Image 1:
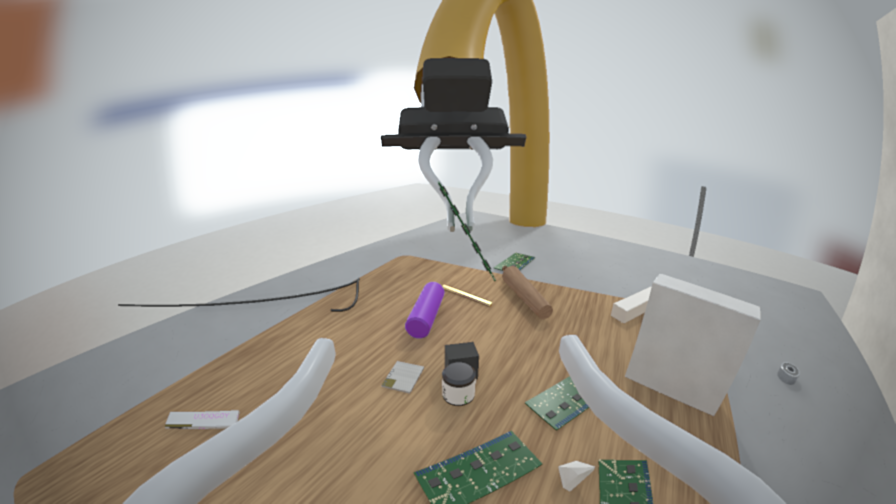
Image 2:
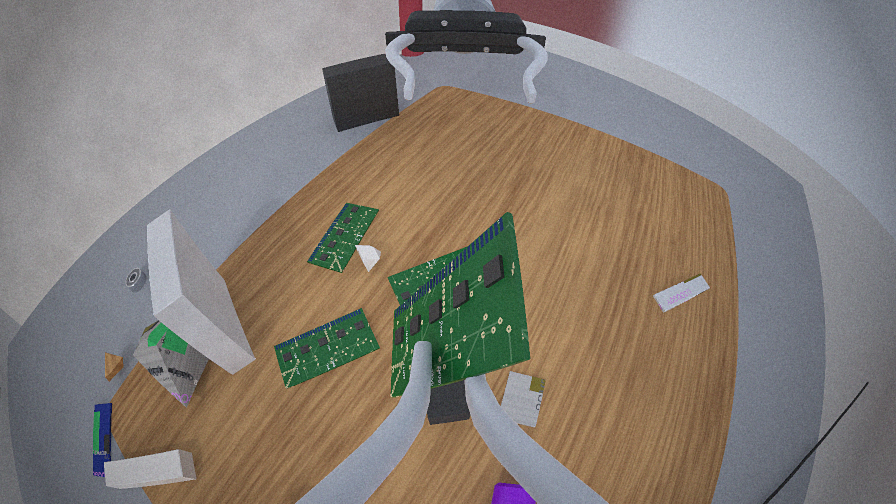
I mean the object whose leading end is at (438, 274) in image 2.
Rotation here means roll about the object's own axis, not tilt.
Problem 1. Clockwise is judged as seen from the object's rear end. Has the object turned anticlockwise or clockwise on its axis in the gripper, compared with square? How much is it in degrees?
Clockwise, 29 deg
